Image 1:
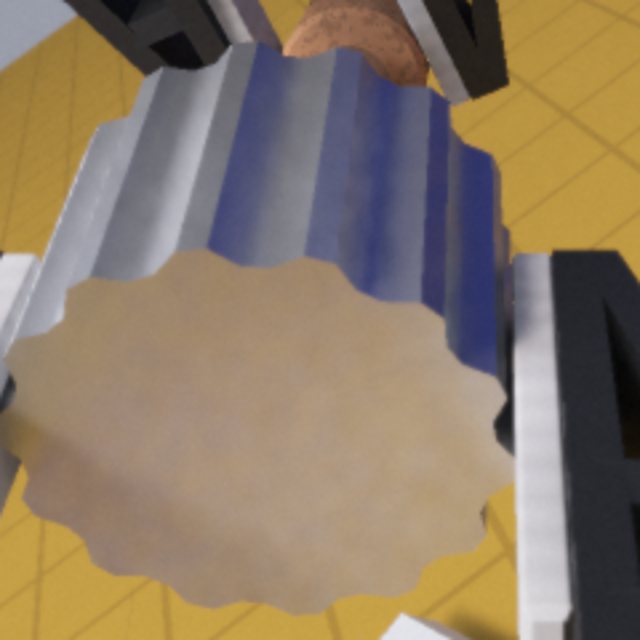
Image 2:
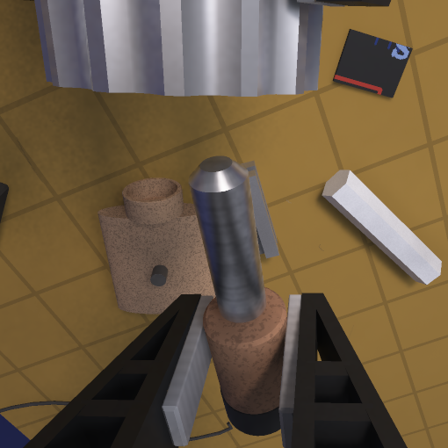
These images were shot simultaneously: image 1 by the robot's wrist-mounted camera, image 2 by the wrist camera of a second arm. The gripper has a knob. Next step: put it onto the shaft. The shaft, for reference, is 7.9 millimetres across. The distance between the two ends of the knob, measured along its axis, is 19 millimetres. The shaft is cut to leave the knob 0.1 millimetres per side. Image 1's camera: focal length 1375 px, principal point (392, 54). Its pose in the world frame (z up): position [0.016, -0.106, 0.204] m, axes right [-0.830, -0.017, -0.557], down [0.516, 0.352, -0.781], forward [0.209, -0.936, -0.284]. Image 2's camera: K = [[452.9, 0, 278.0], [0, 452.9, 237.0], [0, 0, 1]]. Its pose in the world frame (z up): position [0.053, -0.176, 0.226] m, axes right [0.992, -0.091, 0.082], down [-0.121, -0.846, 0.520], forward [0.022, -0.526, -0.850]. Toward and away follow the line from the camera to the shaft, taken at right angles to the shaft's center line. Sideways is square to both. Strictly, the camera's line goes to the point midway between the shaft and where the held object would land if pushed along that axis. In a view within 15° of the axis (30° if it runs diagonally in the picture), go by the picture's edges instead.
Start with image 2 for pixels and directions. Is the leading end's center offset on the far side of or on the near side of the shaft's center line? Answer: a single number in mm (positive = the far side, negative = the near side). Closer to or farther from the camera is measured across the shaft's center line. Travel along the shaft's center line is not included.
-0.8
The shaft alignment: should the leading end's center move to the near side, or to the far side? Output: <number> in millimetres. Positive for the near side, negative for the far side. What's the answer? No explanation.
-0.8
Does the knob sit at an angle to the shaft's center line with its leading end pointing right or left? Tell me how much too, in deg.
10° left
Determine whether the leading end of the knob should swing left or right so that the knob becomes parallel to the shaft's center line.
right
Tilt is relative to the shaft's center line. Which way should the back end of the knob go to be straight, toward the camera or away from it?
Toward the camera, by 14°.
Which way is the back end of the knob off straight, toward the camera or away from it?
Away from the camera, by 14°.
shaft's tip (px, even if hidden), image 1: (309, 186)
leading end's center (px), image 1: (293, 223)
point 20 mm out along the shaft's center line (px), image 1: (263, 303)
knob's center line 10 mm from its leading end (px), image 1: (275, 330)
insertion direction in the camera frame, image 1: [0.08, -0.26, 0.96]
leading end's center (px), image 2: (189, 83)
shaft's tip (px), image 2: (216, 163)
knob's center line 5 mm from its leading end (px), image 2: (187, 34)
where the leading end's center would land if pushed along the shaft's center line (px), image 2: (206, 168)
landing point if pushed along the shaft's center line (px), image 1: (315, 168)
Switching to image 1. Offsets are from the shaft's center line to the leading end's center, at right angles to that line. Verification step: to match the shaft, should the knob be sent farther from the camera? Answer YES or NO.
YES
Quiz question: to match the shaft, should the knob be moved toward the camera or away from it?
Away from it
